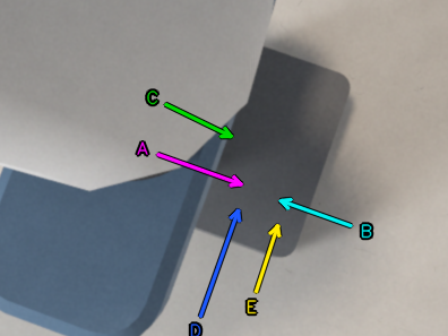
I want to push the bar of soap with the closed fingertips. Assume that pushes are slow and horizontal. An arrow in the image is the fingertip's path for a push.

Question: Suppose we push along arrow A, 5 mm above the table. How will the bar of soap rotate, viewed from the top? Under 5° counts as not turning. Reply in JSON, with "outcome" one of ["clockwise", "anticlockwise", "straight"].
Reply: {"outcome": "anticlockwise"}
